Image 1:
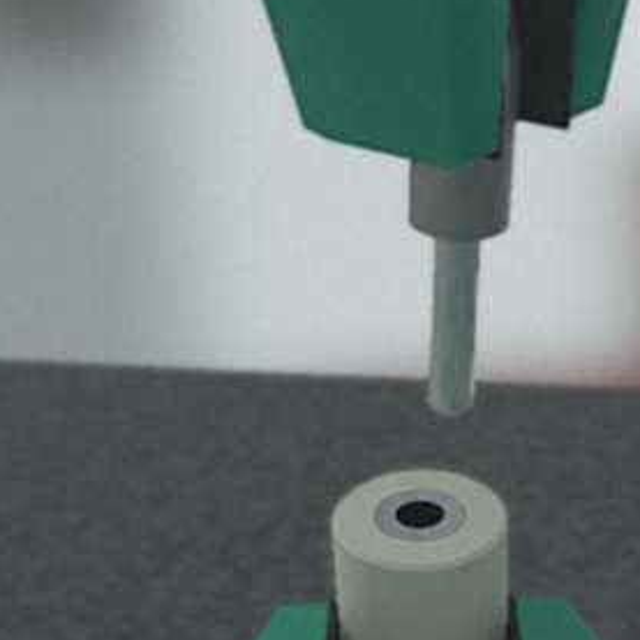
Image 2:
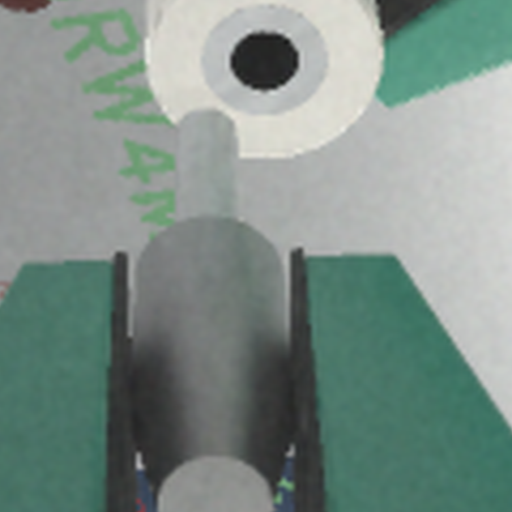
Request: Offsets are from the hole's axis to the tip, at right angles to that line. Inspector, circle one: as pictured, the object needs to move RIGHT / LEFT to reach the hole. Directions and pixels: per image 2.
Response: Right

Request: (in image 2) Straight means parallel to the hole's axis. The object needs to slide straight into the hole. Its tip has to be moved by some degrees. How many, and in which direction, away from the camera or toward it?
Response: 3.8 degrees, toward the camera.

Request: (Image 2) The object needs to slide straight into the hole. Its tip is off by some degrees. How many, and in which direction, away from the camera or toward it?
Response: 3.8 degrees, away from the camera.
